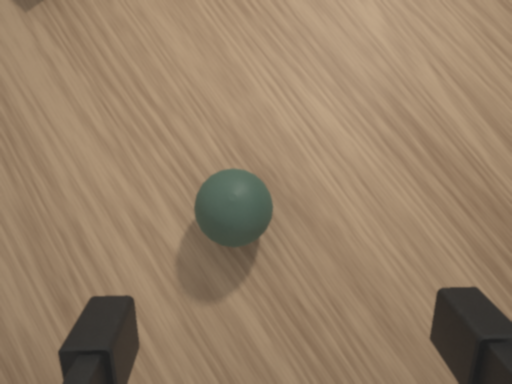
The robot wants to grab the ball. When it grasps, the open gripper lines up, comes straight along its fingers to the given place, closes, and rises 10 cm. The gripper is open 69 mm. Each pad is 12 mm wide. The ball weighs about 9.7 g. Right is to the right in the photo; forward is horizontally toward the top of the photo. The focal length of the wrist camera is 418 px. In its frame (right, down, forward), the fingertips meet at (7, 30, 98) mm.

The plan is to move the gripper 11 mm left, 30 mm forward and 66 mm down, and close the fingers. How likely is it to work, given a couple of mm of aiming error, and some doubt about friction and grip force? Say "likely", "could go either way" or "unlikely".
could go either way

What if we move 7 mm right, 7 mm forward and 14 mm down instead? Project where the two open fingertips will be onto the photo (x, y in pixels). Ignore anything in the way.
(178, 294) and (432, 288)

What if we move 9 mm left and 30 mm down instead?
(132, 320) and (360, 314)

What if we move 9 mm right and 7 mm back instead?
(175, 353) and (474, 344)

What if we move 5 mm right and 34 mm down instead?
(180, 320) and (400, 314)

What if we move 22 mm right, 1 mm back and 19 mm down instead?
(236, 323) and (482, 316)
